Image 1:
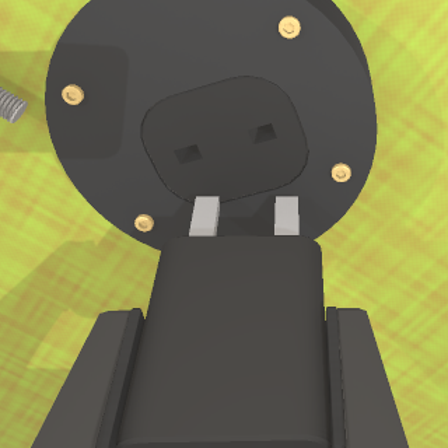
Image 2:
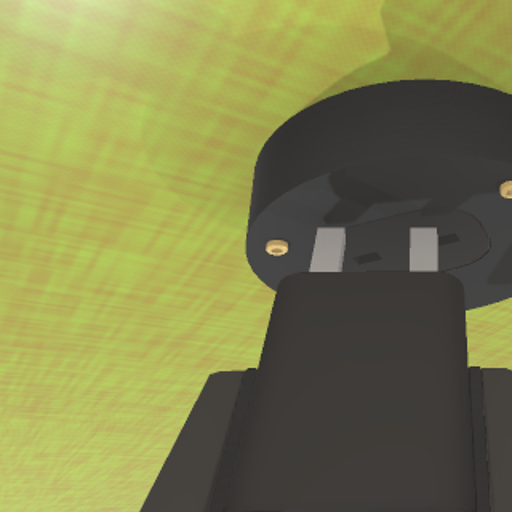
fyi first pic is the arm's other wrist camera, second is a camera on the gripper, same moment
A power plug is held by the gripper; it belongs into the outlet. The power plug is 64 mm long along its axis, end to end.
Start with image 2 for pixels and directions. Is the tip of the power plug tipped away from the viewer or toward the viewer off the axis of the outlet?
Away
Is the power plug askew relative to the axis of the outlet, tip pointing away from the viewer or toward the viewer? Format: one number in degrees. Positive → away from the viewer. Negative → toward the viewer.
14
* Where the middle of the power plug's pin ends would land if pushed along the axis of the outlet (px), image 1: [249, 193]
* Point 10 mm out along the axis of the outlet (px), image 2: [407, 284]
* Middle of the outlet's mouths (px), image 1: [224, 144]
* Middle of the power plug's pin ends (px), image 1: [247, 200]
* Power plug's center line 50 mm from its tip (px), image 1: [232, 383]
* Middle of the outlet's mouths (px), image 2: [405, 249]
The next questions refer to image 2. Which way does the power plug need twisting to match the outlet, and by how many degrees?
Counterclockwise, 20°
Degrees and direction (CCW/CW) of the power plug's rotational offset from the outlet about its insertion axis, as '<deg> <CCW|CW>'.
20 CW
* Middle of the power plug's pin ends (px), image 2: [378, 232]
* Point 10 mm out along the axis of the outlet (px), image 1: [217, 163]
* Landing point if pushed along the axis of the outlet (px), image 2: [377, 220]
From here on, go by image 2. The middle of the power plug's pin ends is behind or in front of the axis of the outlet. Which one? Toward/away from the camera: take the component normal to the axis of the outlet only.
In front
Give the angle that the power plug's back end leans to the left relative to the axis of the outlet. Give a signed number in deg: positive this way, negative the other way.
5
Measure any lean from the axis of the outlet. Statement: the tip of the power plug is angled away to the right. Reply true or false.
true
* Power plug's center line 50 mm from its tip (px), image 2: [359, 442]
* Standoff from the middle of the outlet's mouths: 3 mm
